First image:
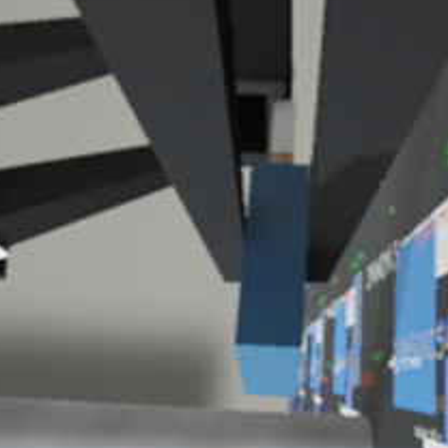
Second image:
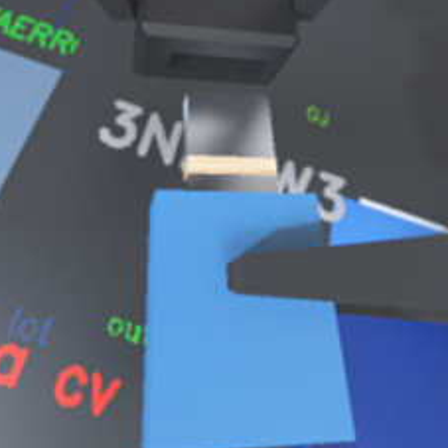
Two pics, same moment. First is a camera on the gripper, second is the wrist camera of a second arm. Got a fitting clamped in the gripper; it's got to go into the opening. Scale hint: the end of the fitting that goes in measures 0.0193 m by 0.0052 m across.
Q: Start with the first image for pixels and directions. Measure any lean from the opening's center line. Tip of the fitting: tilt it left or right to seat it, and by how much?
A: Left by 3°
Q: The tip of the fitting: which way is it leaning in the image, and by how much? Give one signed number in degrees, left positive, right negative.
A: -3°
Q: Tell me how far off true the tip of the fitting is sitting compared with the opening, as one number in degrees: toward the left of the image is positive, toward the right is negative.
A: -3°
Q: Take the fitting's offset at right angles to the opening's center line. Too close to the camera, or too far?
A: Too close.
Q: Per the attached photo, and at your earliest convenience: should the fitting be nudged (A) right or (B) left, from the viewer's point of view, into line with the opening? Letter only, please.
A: B
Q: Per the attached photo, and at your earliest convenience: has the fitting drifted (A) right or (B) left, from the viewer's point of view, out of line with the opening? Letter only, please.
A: A
